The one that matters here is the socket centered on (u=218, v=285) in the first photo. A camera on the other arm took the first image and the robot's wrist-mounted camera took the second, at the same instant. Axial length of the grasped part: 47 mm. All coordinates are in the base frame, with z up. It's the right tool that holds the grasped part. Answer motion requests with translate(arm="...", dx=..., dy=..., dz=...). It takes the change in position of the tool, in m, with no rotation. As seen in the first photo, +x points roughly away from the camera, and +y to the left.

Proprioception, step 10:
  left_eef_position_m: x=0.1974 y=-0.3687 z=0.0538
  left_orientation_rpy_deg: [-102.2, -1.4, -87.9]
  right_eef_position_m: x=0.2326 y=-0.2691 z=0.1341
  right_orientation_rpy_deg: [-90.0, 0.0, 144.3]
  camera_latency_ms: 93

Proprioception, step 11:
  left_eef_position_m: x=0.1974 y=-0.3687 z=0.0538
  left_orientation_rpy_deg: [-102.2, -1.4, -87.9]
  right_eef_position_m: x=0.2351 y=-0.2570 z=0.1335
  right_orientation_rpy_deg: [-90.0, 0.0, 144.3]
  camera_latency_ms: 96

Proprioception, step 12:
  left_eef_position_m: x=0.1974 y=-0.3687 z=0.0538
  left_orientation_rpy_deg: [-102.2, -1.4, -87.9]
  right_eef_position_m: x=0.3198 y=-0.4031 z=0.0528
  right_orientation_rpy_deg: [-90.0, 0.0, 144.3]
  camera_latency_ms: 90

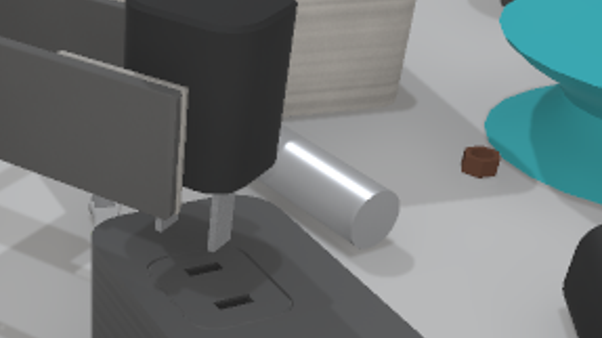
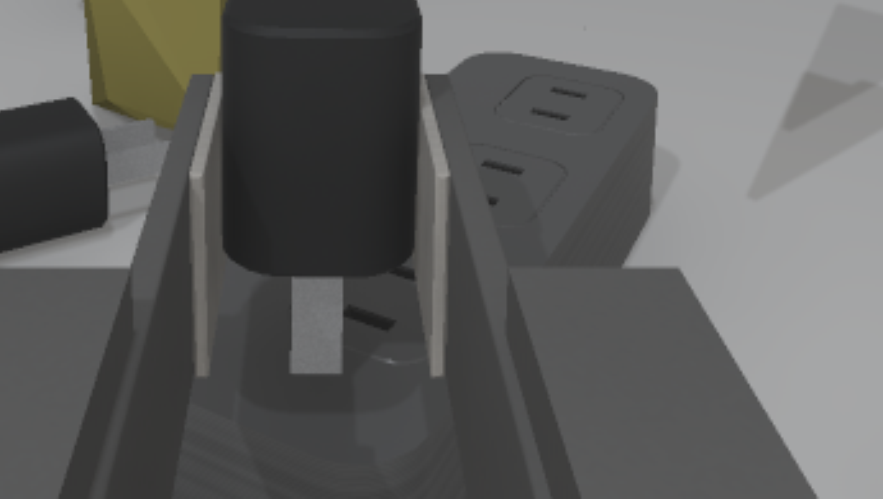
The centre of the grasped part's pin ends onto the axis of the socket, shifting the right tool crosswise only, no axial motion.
translate(arm="right", dx=-0.0160, dy=-0.0044, dz=0.0000)
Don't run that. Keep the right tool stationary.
translate(arm="right", dx=0.0000, dy=0.0000, dz=0.0000)
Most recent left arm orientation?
[-102.2, -1.4, -87.9]
